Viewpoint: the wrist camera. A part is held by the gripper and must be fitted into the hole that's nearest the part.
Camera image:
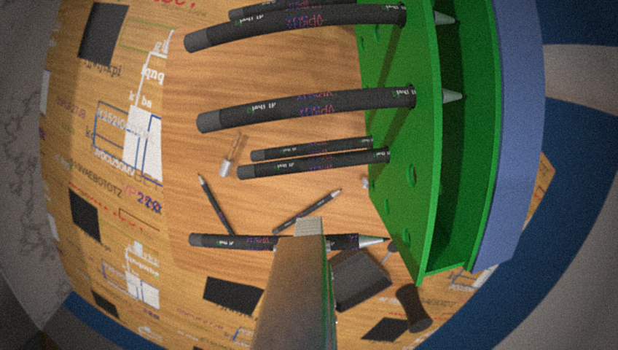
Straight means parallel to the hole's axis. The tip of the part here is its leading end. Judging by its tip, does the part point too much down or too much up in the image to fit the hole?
down
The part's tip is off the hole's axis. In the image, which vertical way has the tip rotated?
Down
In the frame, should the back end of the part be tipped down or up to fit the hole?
down
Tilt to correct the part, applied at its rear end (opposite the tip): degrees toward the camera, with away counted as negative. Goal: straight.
6°
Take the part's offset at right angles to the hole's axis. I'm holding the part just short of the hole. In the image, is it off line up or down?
up
